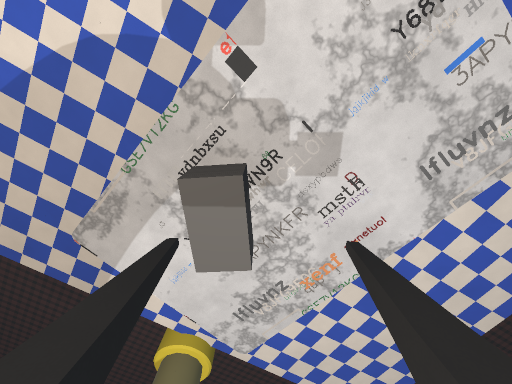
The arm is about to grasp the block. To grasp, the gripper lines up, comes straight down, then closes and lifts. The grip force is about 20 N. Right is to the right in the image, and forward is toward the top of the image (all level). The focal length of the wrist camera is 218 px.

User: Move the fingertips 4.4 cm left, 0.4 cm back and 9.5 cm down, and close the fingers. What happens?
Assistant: It's held firmly, and lifts cleanly.

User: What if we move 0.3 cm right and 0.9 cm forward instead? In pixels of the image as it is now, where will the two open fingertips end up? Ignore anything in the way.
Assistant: (182, 228) and (353, 231)

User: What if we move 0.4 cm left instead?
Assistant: (173, 241) and (340, 244)

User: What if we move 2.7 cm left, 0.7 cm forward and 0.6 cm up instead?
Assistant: (129, 236) and (305, 239)

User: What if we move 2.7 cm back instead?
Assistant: (183, 275) and (340, 279)
